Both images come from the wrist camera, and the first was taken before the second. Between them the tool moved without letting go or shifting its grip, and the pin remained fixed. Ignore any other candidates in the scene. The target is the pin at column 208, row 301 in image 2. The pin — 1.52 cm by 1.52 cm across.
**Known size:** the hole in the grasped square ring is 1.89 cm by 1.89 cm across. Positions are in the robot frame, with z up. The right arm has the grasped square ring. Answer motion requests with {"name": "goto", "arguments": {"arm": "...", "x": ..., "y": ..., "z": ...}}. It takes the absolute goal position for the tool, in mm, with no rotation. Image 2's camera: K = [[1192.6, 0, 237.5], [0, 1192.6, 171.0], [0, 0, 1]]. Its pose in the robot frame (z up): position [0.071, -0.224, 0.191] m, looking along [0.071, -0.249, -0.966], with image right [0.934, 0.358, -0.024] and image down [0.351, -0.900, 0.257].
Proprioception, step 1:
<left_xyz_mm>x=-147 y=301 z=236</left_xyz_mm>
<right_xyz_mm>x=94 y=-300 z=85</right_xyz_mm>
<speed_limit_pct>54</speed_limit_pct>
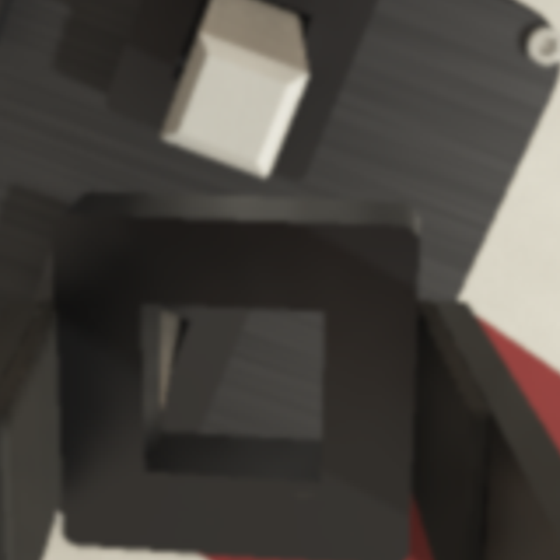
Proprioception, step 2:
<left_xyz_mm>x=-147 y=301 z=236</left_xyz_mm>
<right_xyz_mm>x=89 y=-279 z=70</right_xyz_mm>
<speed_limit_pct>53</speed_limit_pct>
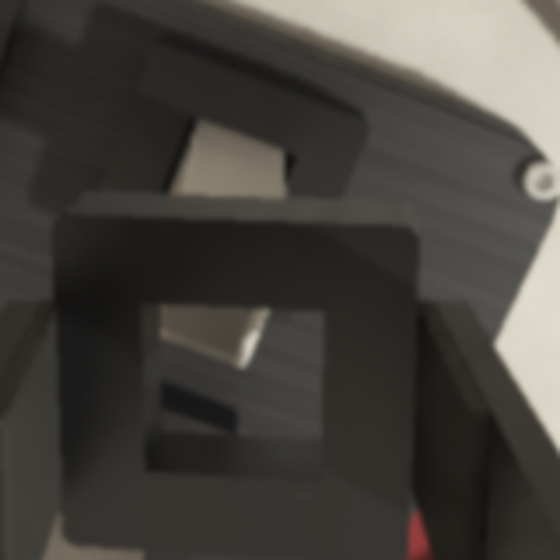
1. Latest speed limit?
53%

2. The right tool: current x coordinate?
89 mm

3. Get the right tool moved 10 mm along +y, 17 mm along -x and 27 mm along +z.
{"name": "goto", "arguments": {"arm": "right", "x": 72, "y": -269, "z": 97}}
